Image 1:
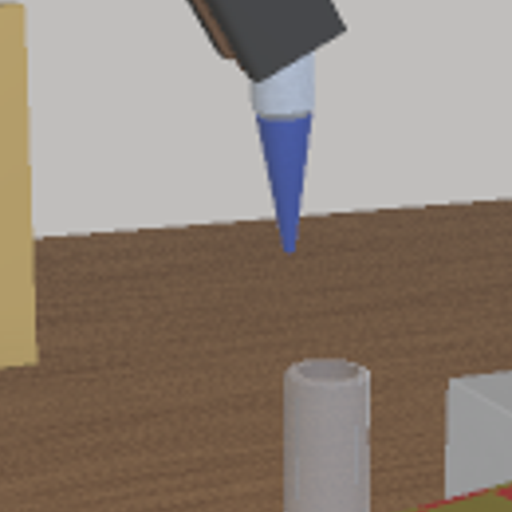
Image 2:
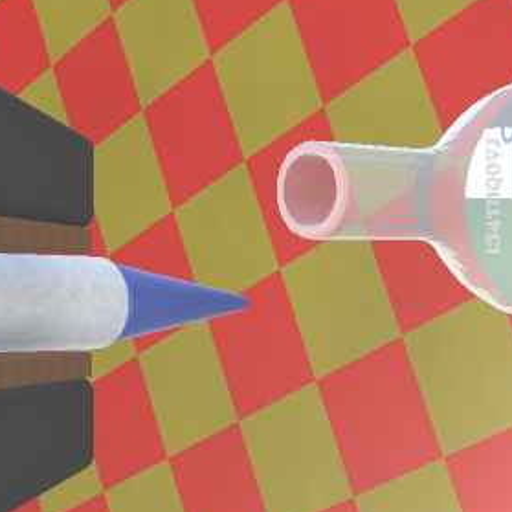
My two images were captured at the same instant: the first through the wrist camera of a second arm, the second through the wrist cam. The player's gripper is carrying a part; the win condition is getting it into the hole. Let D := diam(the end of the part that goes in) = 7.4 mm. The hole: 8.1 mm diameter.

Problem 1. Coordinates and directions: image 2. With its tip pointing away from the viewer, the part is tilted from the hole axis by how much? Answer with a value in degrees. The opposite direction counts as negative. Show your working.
Tip at [242, 302]
20 mm back along its center line: [90, 302]
If it were straight, that would be at [82, 310]
The difference has a component of 7.5 px toward the viewer
At about 6.99 px/mm, that's 7.5 / 6.99 = 1.1 mm
Its rear end leans asin(1.1 / 20) = 3° that way, so its tip points away from the viewer
Answer: 3
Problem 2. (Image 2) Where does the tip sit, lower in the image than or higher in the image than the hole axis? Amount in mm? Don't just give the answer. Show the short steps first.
Tip at [242, 302], hole at [309, 189]
Gap along the axis ≈ 13.1 mm
Pushed straight in, it lands at [328, 298]
Its miss has a component of 108.7 px toward the bottom of the picture
Scale that way ≈ 9.17 px/mm
Offset = 108.7 / 9.17 = 11.9 mm
Answer: Lower, 11.9 mm
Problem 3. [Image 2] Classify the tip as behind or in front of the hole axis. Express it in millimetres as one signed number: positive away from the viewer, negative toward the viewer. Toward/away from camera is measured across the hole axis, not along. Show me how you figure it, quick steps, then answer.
Image 2: tip at [242, 302], hole at [309, 189]
Image 1: tip at [289, 251], hole at [328, 371]
Let g be the gap along the axis, d the offset away from image 2's camera, and s the offset downward in image 2
s ≈ 11.9 mm
In image 2 it looks 6.4 mm out along the axis: 0.68 g + 0.73 d - 0.04 s = 6.4
In image 1 it looks -5.4 mm across the axis (right is positive): 0.97 d - 0.23 s = -5.4
Solving: g = 13.1 mm, d = -2.7 mm
Answer: -2.7
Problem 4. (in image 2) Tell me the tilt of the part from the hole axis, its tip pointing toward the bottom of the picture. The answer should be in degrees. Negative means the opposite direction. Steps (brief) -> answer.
Tip at [242, 302]
20 mm back along its center line: [90, 302]
If it were straight, that would be at [82, 310]
The difference has a component of 7.9 px toward the top of the picture
At about 11.04 px/mm, that's 7.9 / 11.04 = 0.7 mm
Its rear end leans asin(0.7 / 20) = 2° that way, so its tip points toward the bottom of the picture
Answer: 2
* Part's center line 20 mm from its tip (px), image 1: [283, 102]
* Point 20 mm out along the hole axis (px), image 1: [330, 217]
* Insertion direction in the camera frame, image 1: [0.00, 0.97, 0.25]
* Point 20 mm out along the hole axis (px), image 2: [170, 184]
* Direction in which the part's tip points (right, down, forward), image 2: [0.59, 0.00, 0.81]
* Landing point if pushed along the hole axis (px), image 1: [288, 346]
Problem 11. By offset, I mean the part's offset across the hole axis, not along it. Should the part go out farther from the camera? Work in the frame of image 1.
No
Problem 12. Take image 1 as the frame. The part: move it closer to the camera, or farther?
Closer
